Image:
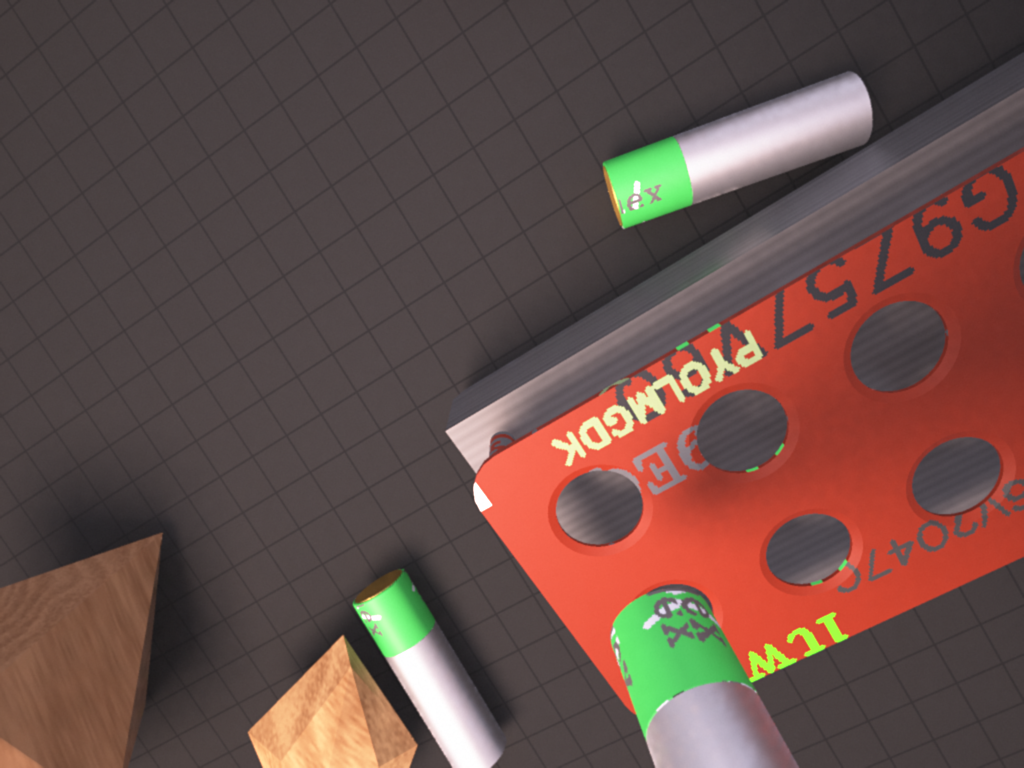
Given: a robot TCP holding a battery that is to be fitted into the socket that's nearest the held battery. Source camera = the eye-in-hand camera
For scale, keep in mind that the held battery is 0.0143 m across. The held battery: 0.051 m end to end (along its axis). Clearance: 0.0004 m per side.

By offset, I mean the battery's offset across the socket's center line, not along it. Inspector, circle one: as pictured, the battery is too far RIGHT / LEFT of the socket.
Right
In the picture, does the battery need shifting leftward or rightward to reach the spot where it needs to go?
It needs shifting leftward.
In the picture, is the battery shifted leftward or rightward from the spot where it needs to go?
It's shifted rightward.
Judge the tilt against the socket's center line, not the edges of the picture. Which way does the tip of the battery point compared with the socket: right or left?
Left
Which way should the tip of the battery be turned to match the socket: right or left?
Right
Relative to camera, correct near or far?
Near
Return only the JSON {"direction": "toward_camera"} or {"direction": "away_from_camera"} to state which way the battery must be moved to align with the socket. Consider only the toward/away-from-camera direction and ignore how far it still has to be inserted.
{"direction": "toward_camera"}
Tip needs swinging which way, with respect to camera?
Away from the camera.
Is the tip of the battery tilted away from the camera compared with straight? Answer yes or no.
no
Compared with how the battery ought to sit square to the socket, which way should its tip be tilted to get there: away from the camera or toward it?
Away from the camera
